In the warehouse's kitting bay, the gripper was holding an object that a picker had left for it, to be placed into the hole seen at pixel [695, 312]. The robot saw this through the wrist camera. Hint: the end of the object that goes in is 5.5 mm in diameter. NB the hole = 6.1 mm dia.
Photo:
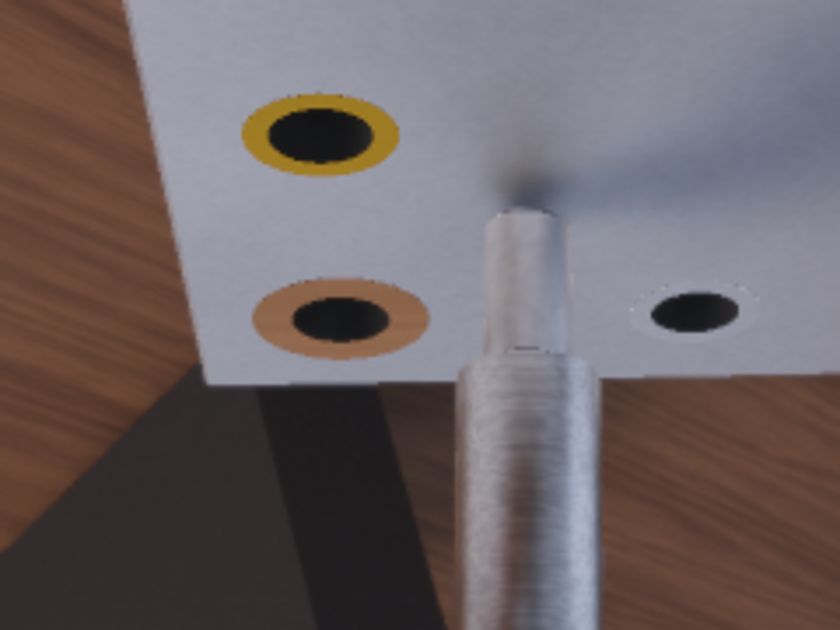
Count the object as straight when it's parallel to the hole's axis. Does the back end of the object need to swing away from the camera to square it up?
No
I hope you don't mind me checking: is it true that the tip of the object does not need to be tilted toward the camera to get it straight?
Yes
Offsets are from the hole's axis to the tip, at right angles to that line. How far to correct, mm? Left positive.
-10.7 mm
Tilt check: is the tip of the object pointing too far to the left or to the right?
right
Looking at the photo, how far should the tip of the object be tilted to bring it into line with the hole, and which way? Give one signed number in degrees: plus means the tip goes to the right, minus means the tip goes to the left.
-2.2°
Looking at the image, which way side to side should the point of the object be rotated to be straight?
Left
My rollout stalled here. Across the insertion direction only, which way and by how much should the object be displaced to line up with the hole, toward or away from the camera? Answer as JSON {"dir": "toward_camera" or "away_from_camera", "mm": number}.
{"dir": "away_from_camera", "mm": 16.3}
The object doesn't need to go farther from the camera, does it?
Yes, it does.
